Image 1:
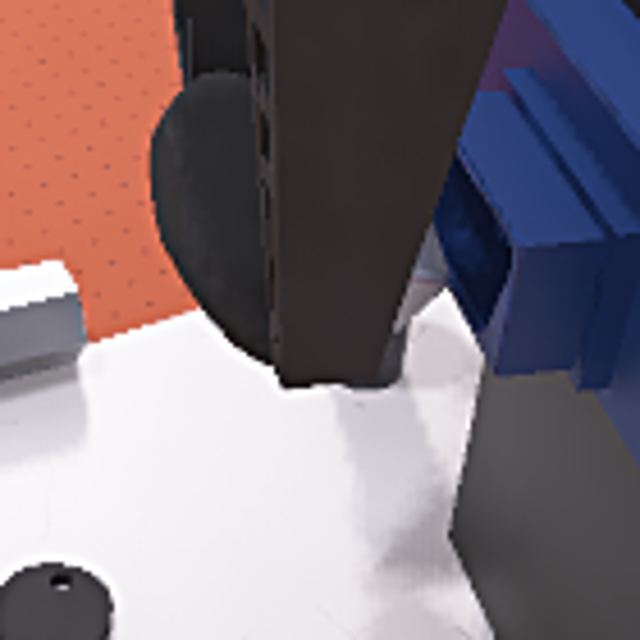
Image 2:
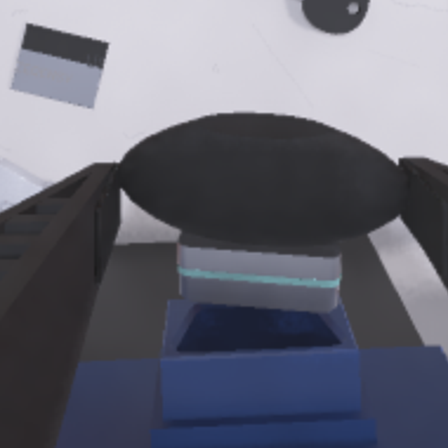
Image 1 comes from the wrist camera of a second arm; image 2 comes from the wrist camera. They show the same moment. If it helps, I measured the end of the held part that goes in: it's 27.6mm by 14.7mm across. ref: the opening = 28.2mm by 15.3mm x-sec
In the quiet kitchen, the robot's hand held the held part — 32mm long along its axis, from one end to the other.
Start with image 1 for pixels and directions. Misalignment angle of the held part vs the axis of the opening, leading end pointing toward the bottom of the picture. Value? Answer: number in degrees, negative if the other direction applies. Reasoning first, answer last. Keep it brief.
Leading end at (399, 244)
30 mm back along its center line: (183, 193)
If it were straight, that would be at (166, 266)
The difference has a component of 70.1 px toward the top of the picture
At about 8.25 px/mm, that's 70.1 / 8.25 = 8.5 mm
Its back end leans asin(8.5 / 30) = 16° that way, so its leading end points toward the bottom of the picture
So: 16
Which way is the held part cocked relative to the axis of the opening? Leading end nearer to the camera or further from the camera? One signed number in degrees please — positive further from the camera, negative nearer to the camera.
11
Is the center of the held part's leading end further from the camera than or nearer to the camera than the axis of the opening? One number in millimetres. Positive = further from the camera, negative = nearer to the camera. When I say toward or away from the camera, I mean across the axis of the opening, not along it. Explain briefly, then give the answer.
Image 1: leading end at (399, 244), opening at (460, 232)
Image 2: leading end at (259, 276), opening at (256, 322)
Let g be the gap along the axis, d the offset away from image 1's camera, and s the offset downward in image 1
s ≈ 0.8 mm
In image 1 it looks 7.7 mm out along the axis: 0.94 g + 0.35 d = 7.7
In image 2 it looks 0.9 mm across the axis (right is positive): 0.76 d - 0.65 s = 0.9
Solving: g = 7.5 mm, d = 1.9 mm
So: 1.9
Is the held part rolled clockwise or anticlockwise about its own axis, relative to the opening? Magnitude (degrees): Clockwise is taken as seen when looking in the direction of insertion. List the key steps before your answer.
Across its leading end, its midline runs from (373, 282) to (426, 205)
Matched to the opening, that would run from (375, 287) to (424, 200)
So it's rolled about 7° clockwise
So: 7° clockwise
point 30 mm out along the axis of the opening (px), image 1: (228, 254)
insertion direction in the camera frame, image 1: [0.98, -0.09, 0.18]
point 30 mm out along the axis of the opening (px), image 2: (249, 156)
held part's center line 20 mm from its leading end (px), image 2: (261, 186)
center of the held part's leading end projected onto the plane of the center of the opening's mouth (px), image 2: (261, 316)
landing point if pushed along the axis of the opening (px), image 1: (455, 239)
